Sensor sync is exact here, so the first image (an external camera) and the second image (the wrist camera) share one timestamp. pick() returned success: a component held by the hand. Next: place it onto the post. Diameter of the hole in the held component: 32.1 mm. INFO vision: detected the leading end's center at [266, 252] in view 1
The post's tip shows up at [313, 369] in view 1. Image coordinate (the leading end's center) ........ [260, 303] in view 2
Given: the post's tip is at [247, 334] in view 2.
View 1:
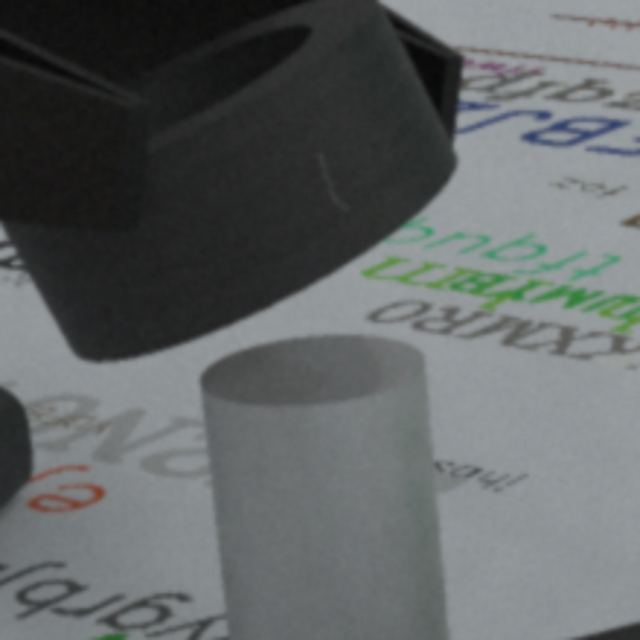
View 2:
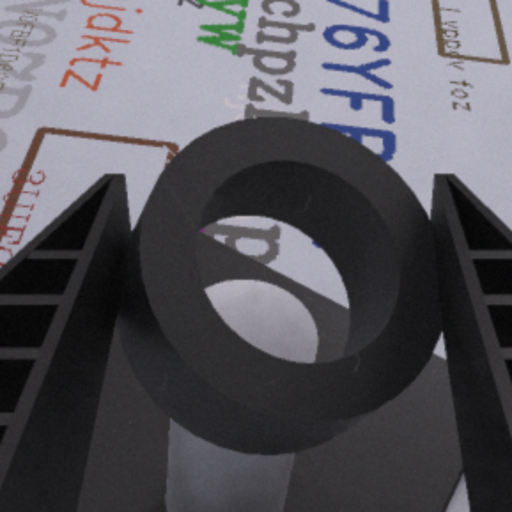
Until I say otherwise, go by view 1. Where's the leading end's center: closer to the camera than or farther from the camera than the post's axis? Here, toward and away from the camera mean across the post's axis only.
farther
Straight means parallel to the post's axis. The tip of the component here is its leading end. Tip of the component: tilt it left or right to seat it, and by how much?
Left by 22°
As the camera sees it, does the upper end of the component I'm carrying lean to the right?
No
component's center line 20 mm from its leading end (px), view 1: [182, 95]
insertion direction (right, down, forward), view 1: [0.05, 0.95, 0.32]
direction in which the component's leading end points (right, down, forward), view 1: [0.41, 0.85, 0.32]
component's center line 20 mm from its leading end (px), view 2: [300, 256]
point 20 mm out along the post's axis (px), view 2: [257, 258]
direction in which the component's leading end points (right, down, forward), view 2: [-0.34, 0.52, 0.79]
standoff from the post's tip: 13.7 mm
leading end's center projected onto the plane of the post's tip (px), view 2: [252, 354]
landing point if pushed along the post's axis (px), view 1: [278, 367]
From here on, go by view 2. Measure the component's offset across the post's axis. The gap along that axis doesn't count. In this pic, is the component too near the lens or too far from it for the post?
Too near
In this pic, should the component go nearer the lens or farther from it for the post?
Farther
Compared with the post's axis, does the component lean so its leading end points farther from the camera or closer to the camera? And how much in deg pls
farther, 17°
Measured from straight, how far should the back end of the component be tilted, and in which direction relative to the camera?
17°, away from the camera
